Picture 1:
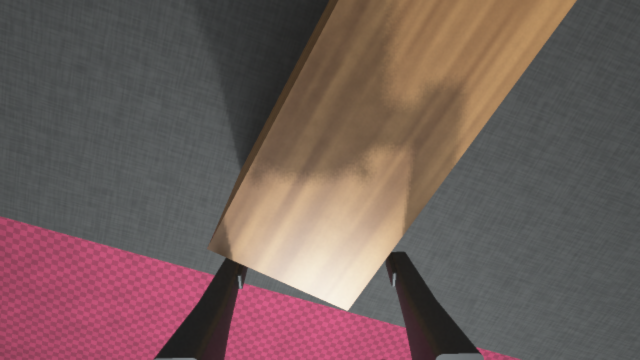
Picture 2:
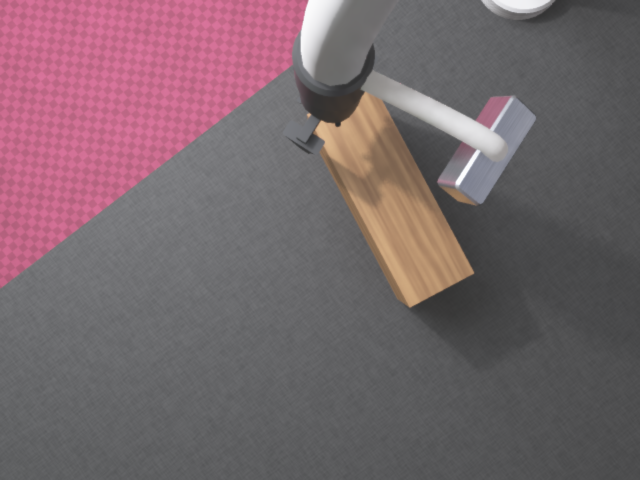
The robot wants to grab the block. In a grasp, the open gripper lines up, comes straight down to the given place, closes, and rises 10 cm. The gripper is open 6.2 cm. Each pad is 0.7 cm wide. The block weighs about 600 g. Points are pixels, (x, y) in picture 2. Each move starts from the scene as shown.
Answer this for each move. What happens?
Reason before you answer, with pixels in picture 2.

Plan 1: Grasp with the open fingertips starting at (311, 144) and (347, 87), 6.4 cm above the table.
Way in: clear.
The fingers overlap it by 1.7 cm from their tips.
They meet a corner or a slope.
That's too steep for friction to hold.
Answer: It slips out as the fingers close.

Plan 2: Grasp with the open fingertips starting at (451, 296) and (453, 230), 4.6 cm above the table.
Way in: clear.
The fingers overlap it by 3.4 cm from their tips.
They only catch its edge, so the first finger pushes it aside.
Answer: A finger catches its edge, and pushes it aside.
